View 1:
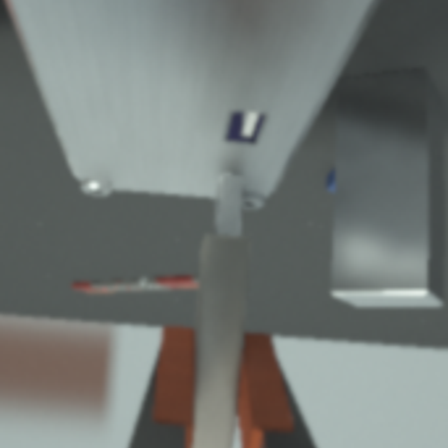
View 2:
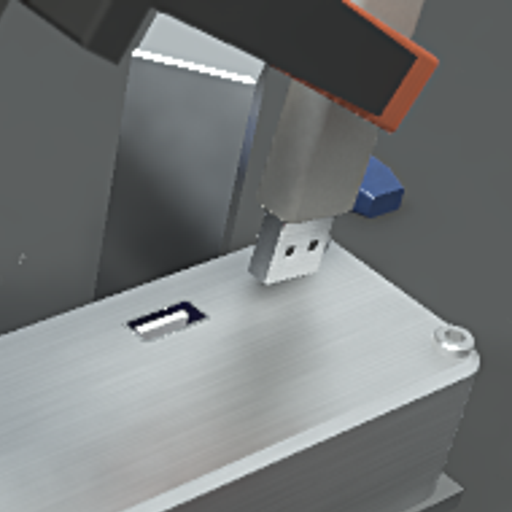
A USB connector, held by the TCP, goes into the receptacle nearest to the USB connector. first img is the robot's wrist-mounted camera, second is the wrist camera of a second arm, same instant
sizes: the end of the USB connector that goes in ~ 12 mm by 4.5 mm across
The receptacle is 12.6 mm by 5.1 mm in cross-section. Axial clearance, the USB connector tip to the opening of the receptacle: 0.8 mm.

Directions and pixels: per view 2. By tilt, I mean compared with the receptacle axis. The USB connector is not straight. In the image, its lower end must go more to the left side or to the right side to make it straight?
right
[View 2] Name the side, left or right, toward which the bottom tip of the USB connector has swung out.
left
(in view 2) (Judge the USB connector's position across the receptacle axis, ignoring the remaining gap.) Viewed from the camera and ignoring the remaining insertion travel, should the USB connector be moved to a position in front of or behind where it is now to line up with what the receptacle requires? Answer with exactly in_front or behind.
in_front
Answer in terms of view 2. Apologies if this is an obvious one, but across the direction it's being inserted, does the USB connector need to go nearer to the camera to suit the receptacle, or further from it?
nearer
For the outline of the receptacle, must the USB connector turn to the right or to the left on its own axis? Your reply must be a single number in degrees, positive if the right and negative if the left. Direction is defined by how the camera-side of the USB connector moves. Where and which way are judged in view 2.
0
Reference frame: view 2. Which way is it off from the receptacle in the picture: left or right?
Right
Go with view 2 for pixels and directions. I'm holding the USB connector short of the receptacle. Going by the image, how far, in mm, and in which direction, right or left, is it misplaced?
16 mm, right
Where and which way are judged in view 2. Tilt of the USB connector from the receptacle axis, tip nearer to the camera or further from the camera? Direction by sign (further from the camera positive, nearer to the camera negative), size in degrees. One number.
-5
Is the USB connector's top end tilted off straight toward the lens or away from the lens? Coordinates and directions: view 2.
Away from the lens, 5 degrees.
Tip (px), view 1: (230, 180)
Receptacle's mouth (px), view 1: (244, 128)
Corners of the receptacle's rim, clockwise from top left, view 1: (232, 110), (265, 114), (254, 144), (225, 140)
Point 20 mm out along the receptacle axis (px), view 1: (235, 247)
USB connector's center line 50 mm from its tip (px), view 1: (210, 435)
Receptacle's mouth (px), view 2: (166, 320)
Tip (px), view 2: (281, 272)
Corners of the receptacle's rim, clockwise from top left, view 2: (124, 323), (186, 300), (207, 317), (145, 340)
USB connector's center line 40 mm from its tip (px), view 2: (359, 34)
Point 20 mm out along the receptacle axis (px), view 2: (188, 207)
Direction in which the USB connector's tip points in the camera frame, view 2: [-0.20, 0.74, 0.65]
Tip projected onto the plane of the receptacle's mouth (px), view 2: (280, 276)
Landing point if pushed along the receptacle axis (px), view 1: (230, 176)
